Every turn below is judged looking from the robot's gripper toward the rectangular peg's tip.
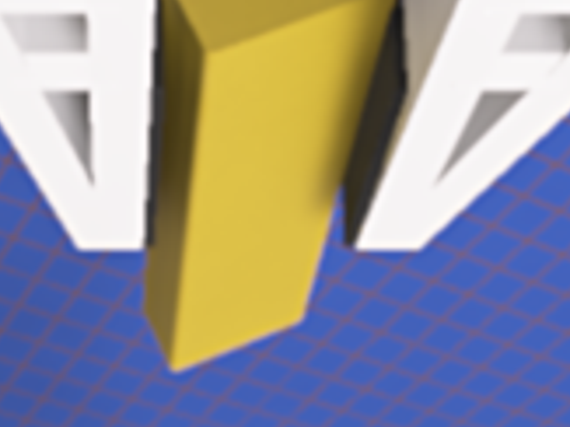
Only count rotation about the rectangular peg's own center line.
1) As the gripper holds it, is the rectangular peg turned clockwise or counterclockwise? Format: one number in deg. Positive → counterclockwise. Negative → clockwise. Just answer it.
24

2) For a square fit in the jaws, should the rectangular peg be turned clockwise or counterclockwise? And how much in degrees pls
24° clockwise
